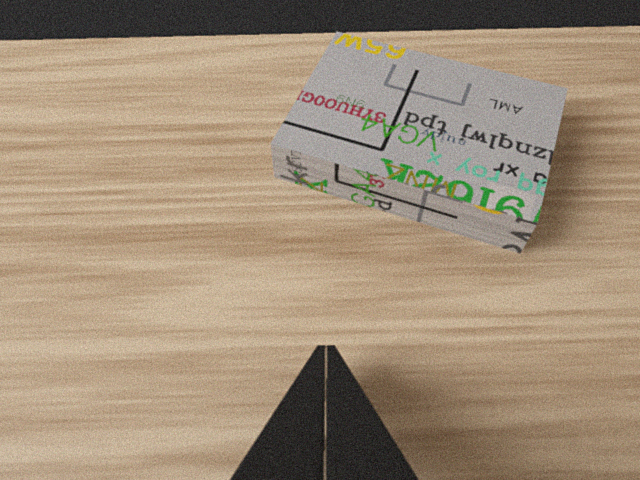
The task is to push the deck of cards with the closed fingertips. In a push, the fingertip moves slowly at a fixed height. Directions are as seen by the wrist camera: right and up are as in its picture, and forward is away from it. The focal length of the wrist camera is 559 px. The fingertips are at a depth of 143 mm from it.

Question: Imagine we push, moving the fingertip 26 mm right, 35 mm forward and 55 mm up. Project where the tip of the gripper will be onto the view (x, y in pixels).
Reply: (406, 168)

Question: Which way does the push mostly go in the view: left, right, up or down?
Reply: up

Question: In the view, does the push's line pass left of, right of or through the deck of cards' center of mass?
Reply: Through it

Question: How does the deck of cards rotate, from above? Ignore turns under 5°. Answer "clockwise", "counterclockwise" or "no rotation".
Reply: no rotation

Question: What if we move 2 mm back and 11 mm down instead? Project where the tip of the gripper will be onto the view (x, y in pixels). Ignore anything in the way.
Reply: (326, 414)

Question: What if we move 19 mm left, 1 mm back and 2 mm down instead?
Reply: (250, 374)

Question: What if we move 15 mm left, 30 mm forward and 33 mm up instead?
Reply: (275, 237)

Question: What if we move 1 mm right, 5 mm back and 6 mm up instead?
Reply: (331, 347)

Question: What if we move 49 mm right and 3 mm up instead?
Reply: (515, 353)
